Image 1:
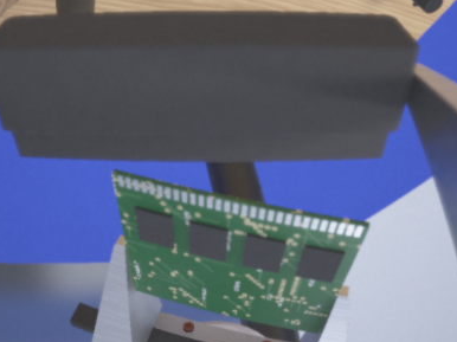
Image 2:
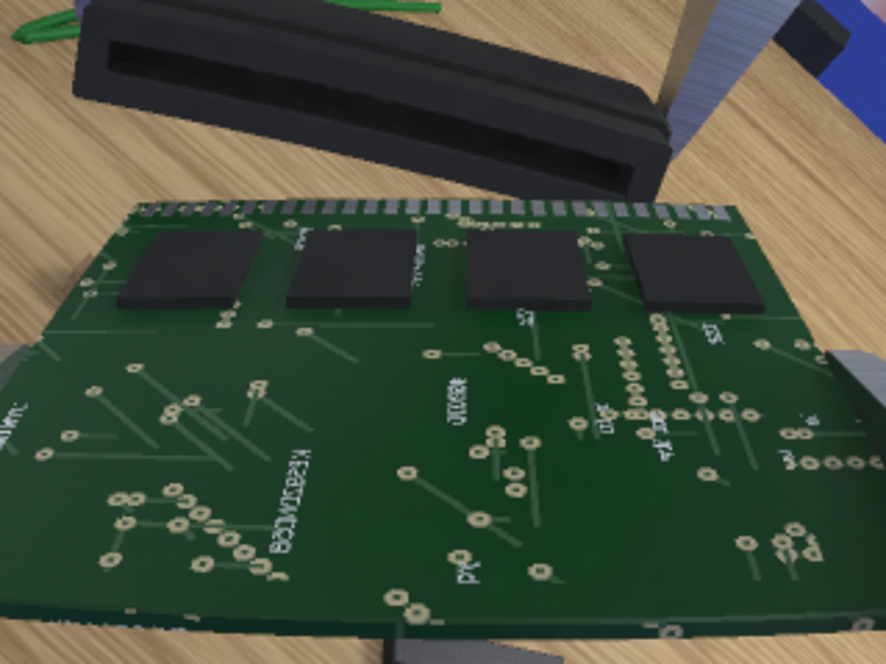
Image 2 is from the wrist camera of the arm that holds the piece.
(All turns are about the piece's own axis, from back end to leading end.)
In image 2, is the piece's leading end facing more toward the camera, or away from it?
Away
